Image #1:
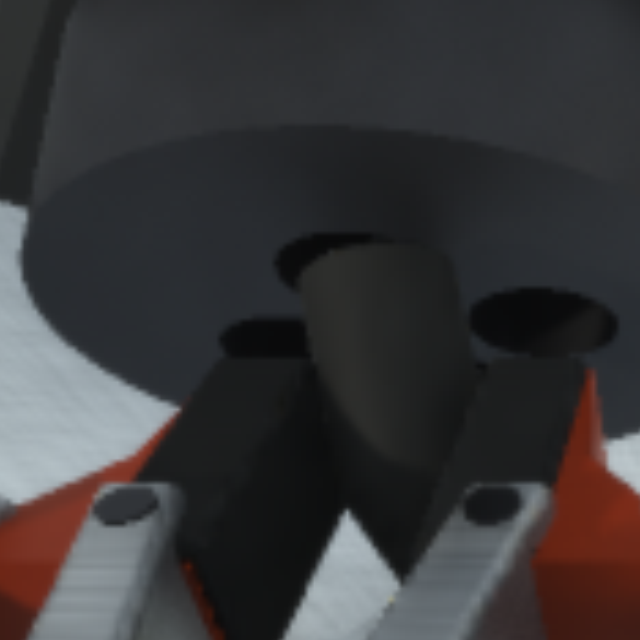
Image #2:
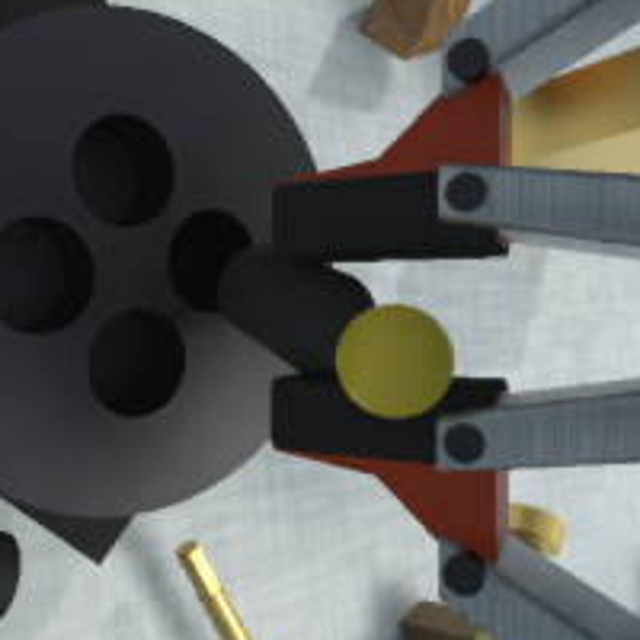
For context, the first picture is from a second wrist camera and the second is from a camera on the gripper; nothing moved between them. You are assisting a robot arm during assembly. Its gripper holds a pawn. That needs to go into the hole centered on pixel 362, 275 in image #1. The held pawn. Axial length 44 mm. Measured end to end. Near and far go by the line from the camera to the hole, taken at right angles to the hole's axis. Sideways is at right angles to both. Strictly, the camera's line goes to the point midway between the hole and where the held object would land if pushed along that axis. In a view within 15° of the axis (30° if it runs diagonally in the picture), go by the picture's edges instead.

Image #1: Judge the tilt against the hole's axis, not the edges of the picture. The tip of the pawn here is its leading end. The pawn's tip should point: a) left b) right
b
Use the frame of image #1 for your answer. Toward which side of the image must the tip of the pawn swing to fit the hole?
Right
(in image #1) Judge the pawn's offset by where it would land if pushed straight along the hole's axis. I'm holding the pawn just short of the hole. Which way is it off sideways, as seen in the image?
Right.
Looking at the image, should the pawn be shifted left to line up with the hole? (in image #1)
Yes
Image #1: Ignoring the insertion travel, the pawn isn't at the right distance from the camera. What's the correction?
Move it farther from the camera.
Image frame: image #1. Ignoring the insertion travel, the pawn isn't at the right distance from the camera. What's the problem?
It's too close to the camera.
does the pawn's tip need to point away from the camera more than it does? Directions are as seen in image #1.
yes
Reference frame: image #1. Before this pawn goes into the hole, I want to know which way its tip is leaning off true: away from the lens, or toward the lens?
Toward the lens
